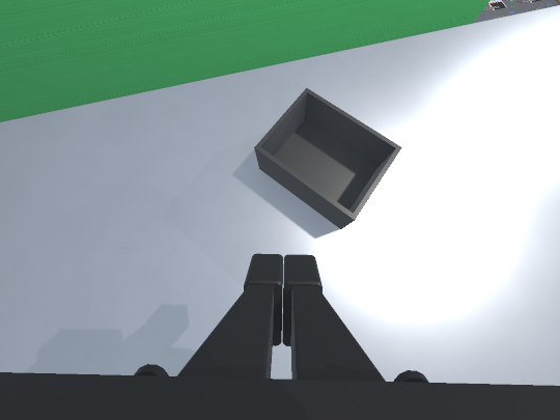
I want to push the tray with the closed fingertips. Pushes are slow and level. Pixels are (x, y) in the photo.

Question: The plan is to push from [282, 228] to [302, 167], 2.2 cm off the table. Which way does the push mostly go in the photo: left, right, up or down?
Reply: up

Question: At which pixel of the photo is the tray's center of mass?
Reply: [323, 161]

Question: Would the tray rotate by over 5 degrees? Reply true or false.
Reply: true
